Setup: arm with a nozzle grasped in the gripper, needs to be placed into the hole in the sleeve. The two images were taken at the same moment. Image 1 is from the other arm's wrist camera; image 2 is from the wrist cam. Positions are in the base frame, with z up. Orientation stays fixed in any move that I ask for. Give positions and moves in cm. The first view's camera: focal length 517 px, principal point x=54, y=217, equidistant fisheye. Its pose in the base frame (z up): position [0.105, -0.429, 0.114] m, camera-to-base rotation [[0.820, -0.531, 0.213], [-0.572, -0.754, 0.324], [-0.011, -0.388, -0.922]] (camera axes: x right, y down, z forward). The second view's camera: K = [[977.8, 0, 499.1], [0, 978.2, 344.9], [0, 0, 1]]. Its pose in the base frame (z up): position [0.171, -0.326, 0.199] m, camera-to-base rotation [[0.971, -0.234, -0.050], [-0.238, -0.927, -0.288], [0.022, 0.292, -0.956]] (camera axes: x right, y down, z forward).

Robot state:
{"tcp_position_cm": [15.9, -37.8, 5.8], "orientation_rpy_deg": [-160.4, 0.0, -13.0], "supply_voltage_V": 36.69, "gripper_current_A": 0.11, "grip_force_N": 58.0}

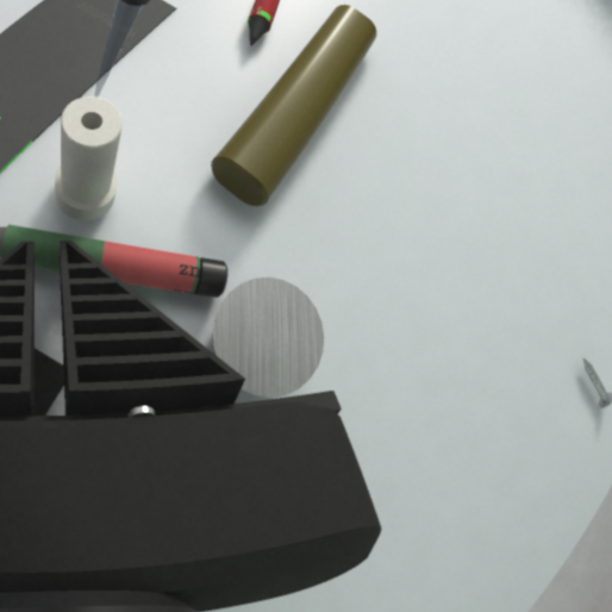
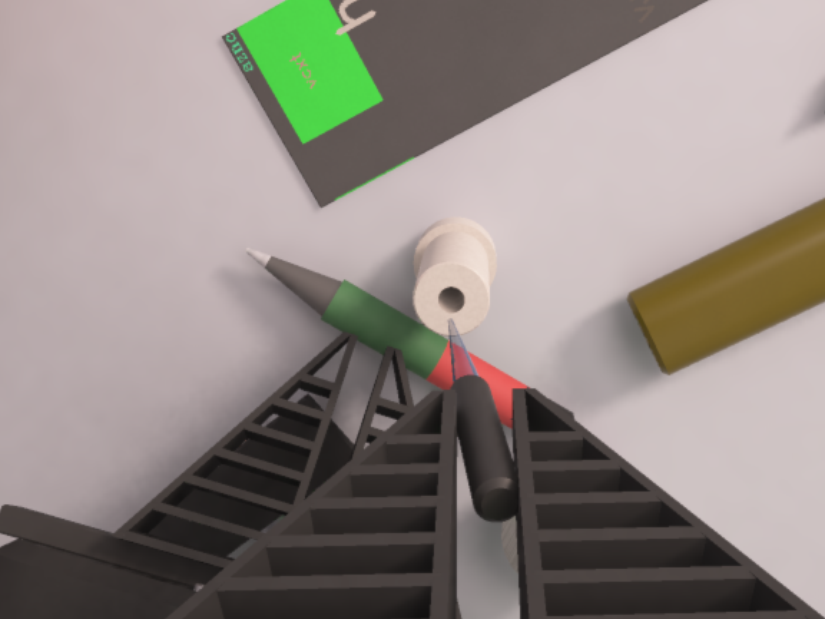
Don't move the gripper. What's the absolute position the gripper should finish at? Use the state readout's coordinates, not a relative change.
[15.9, -37.8, 5.8]
